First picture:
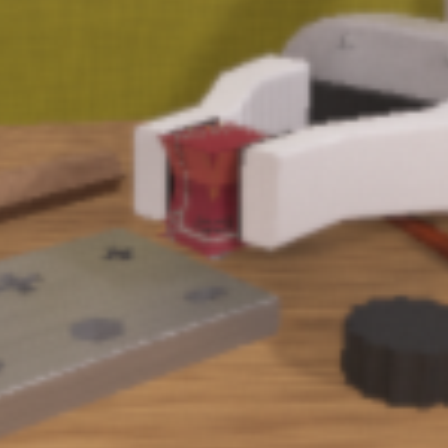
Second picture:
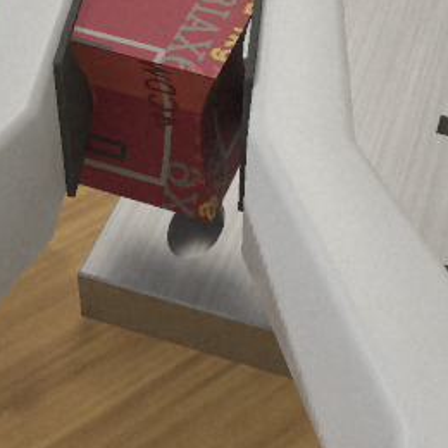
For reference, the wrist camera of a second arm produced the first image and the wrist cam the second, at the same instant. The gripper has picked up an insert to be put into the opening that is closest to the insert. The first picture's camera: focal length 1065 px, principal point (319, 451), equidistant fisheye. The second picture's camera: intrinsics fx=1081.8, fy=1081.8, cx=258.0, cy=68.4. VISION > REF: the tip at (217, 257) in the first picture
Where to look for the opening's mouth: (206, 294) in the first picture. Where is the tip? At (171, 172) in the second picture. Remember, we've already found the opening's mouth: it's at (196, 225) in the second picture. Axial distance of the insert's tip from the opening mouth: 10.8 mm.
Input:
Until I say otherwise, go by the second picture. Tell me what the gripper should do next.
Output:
Shift the insert 3.5 mm right and 0.7 mm toward the camera. Then guide it straight in.

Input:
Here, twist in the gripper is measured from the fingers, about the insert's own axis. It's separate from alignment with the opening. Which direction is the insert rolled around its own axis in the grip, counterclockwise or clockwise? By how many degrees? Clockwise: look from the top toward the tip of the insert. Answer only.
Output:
Clockwise, 15°
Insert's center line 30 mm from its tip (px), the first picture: (220, 139)
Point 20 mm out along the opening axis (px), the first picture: (207, 218)
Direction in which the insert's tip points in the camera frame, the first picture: [-0.06, 0.85, 0.52]
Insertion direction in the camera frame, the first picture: [-0.06, 0.85, 0.52]
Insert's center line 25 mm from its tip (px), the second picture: (169, 35)
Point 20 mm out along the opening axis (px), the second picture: (197, 128)
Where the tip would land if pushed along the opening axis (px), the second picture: (172, 222)
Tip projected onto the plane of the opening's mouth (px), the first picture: (217, 297)
